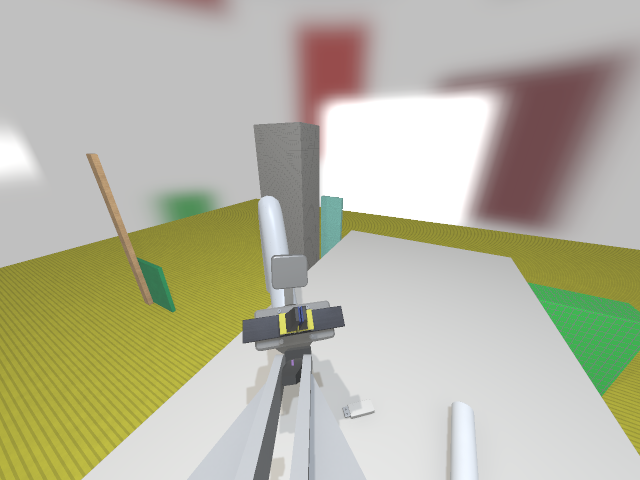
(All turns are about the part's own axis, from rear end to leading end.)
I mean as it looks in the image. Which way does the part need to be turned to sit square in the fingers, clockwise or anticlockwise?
Clockwise
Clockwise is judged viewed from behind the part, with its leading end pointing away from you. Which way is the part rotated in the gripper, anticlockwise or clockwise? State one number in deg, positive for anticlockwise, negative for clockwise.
7
